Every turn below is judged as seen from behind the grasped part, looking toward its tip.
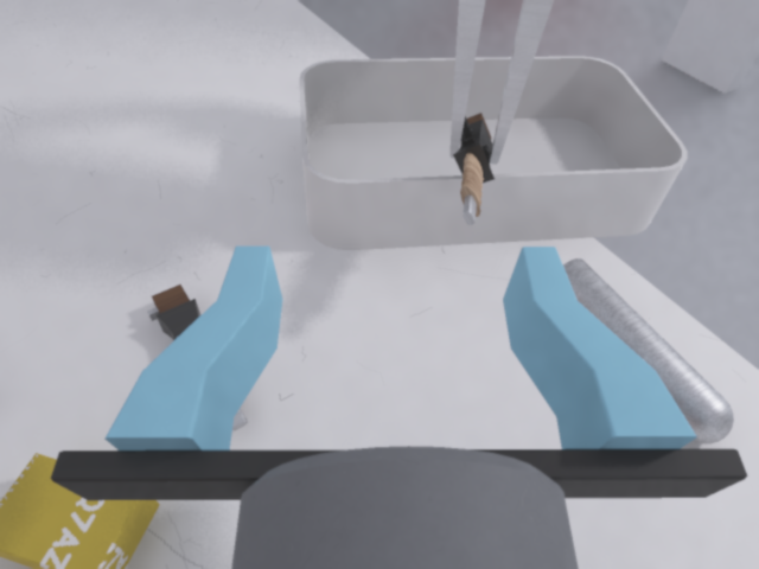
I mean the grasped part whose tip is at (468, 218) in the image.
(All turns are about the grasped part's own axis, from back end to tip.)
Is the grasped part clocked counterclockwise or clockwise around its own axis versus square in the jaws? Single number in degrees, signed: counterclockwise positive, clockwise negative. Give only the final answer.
-32

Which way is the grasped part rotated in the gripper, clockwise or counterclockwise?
clockwise
